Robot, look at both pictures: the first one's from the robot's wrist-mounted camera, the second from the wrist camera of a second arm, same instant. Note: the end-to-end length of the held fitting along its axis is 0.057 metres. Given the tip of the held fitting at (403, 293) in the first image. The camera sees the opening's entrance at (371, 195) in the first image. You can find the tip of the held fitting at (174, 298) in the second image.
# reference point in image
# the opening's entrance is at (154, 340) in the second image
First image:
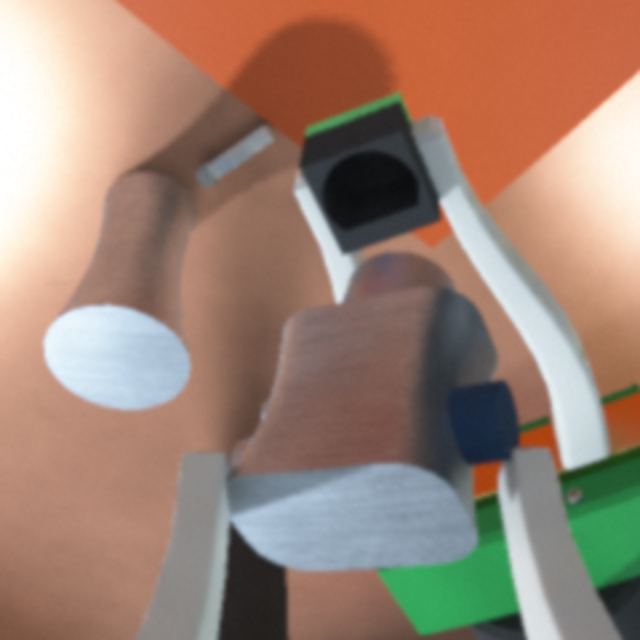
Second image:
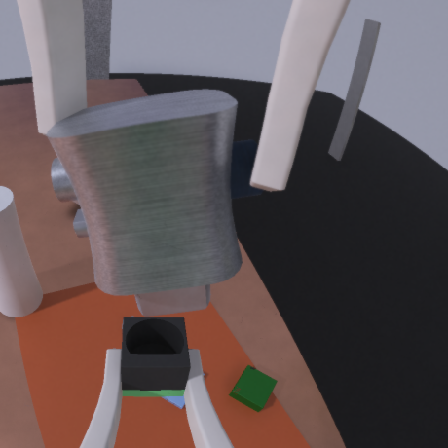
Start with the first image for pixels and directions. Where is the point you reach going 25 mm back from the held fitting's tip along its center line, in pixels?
(381, 381)
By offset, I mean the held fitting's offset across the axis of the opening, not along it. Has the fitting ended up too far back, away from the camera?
Yes
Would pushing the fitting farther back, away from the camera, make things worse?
Yes
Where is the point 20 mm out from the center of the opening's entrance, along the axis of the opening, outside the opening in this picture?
(370, 239)
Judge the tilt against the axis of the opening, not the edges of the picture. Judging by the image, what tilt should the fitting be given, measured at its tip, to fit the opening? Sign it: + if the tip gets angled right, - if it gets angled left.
-10°
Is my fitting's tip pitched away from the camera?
No.
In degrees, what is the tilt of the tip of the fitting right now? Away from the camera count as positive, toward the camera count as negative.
-6°
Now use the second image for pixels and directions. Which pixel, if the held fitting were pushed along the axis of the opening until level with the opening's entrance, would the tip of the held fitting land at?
(166, 357)
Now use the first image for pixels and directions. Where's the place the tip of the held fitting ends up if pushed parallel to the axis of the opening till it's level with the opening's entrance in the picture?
(400, 218)
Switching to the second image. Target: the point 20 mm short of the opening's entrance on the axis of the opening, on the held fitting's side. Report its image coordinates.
(157, 305)
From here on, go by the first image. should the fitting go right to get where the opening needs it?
no
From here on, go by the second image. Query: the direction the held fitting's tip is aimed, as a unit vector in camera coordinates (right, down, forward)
[0.16, 0.85, 0.50]
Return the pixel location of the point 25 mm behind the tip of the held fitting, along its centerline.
(162, 231)
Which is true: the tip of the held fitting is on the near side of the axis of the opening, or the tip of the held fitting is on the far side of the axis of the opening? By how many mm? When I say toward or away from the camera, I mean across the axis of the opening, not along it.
7.5 mm to the near side
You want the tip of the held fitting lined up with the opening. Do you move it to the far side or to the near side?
far side
